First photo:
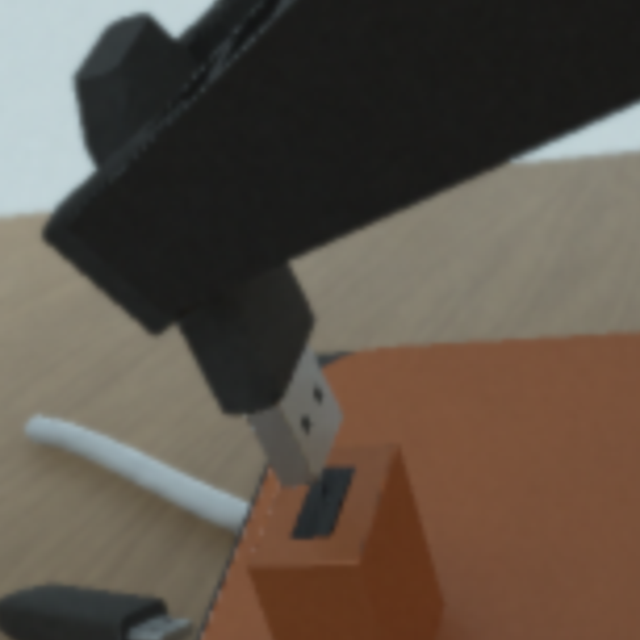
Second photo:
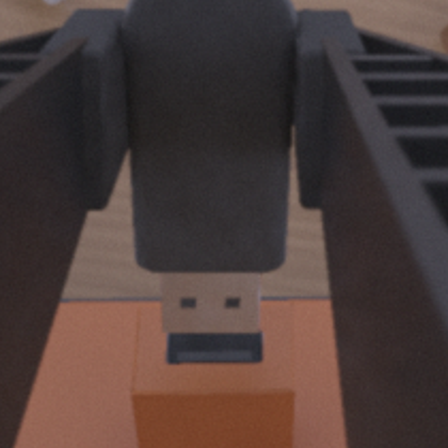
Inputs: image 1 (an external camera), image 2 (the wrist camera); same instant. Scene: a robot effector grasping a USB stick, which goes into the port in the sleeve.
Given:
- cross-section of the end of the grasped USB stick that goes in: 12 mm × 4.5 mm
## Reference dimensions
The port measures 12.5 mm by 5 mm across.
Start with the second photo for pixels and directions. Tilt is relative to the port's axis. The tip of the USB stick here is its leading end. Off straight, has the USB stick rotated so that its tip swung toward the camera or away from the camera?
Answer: Toward the camera

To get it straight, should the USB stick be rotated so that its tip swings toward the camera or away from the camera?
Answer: Away from the camera

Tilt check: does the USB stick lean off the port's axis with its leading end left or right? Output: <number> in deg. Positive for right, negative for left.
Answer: -1.7

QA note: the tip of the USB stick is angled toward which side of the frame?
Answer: Left

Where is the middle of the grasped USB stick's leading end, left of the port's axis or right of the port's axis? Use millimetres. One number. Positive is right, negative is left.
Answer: 0

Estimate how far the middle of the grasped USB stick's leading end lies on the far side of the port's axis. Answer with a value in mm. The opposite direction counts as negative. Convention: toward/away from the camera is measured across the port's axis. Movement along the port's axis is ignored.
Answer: -1
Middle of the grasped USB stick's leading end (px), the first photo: (313, 452)
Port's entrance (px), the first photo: (323, 501)
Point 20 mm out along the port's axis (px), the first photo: (278, 360)
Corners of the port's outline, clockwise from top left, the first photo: (316, 467), (357, 465), (331, 538), (289, 539)
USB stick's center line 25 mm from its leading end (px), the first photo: (222, 268)
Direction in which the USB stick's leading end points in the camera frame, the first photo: [0.38, 0.76, 0.52]
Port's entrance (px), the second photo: (214, 346)
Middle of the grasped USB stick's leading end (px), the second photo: (211, 320)
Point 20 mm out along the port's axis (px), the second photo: (210, 255)
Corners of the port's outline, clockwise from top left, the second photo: (167, 330), (263, 329), (263, 363), (165, 364)
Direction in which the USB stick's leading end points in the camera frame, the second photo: [-0.05, 0.81, 0.58]
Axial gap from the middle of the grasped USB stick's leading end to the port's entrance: 7 mm
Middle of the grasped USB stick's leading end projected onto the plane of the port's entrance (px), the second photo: (212, 351)
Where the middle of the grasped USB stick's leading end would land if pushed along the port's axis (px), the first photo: (329, 502)
